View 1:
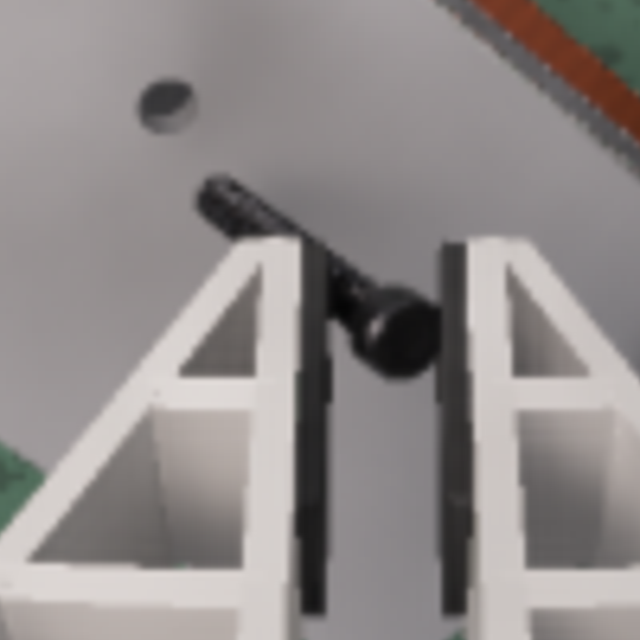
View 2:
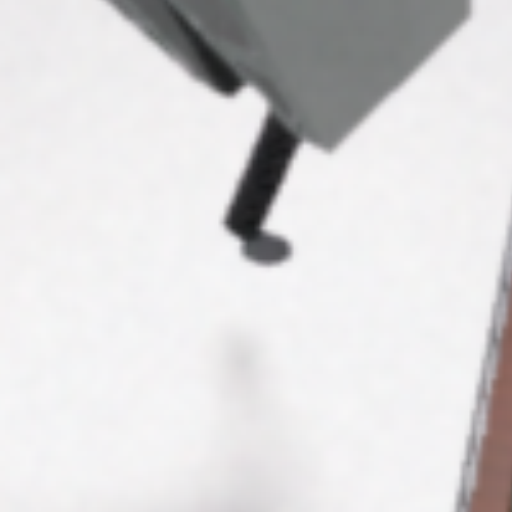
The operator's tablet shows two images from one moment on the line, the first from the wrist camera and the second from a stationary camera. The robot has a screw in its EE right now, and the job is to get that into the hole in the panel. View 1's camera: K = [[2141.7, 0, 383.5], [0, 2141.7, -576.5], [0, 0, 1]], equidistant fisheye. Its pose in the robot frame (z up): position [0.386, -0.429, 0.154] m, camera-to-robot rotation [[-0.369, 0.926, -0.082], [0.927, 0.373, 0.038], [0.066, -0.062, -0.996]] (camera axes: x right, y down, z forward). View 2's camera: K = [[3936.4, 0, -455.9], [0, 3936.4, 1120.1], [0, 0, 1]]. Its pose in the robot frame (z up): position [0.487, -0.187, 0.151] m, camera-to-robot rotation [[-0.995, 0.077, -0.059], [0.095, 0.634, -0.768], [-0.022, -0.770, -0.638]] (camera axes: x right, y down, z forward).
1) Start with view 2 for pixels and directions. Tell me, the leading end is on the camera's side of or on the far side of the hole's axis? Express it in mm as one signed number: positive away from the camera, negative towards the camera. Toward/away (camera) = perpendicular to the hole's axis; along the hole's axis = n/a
-4.0

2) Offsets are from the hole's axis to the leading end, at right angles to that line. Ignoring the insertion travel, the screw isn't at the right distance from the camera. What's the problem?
It's too close to the camera.

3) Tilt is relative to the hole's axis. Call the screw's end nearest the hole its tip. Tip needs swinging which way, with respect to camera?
Toward the camera.

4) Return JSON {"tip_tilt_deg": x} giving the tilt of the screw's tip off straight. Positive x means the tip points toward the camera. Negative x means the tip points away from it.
{"tip_tilt_deg": -10}

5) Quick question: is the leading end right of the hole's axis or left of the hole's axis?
Left

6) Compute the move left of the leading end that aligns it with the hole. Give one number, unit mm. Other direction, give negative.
-1.7

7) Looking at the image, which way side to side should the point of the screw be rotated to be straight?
Right

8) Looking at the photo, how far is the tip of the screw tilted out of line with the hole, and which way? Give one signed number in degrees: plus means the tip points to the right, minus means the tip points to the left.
-13°
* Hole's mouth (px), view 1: (167, 107)
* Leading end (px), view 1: (215, 196)
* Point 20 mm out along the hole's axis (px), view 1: (217, 255)
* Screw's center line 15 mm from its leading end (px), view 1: (332, 285)
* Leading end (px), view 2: (242, 225)
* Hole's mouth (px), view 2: (266, 249)
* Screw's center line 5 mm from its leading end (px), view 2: (263, 175)
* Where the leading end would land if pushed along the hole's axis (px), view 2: (237, 287)
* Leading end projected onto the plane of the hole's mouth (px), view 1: (203, 161)
